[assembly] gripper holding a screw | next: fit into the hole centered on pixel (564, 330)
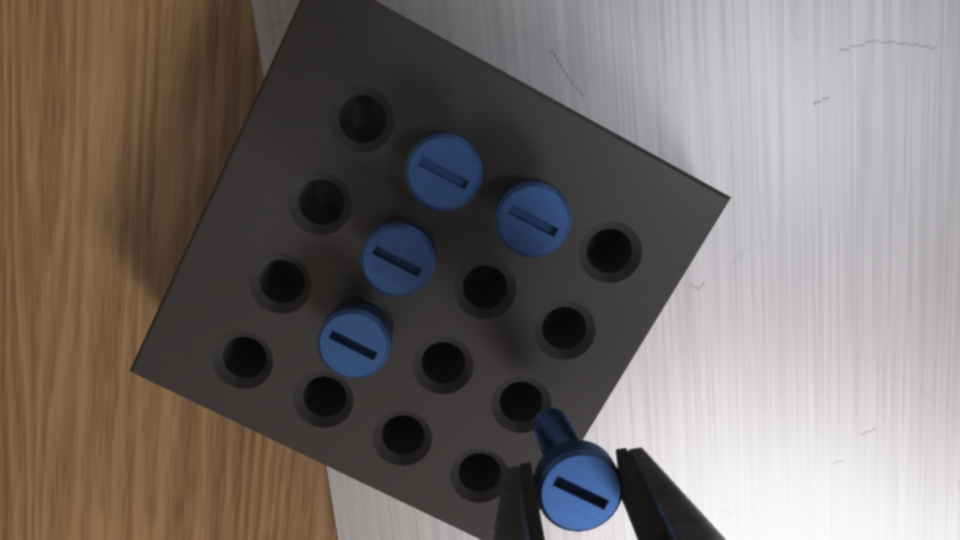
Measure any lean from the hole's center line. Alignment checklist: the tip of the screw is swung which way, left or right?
left
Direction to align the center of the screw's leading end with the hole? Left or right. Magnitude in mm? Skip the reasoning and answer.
right, 6 mm
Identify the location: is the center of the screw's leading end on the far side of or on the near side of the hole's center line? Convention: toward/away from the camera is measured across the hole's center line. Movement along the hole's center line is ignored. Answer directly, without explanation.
far side
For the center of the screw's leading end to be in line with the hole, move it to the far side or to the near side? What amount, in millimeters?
near side, 12 mm
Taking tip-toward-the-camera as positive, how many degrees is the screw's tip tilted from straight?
-3 degrees
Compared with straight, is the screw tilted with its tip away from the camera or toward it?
It's tilted with its tip away from the camera.
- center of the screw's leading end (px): (550, 424)
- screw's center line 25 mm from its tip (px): (580, 492)
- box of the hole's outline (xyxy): [542, 309, 587, 351]
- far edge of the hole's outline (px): (570, 351)
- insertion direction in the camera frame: [0.00, -0.24, 0.97]
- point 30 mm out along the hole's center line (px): (587, 400)
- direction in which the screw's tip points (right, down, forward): [-0.07, -0.17, 0.98]
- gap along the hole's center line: 9 mm
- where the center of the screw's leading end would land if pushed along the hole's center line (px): (546, 402)
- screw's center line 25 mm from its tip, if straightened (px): (566, 504)
